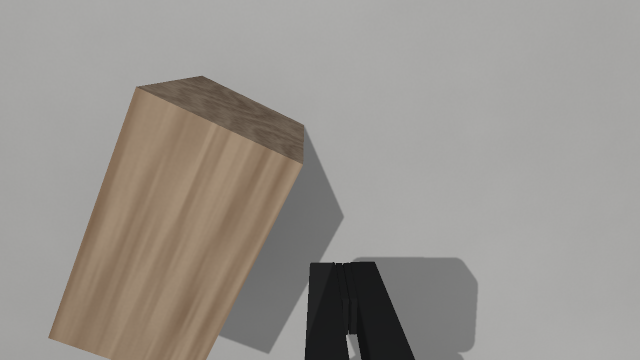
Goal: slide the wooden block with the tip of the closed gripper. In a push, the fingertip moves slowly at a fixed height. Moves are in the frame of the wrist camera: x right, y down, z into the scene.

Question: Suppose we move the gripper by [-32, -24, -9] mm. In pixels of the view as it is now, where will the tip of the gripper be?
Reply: [224, 197]

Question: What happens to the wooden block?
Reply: It slides, and turns counterclockwise by about 30° (seen from above).

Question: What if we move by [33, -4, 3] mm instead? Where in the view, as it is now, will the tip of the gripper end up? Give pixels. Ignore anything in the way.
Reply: [451, 263]

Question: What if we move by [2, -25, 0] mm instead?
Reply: [347, 193]
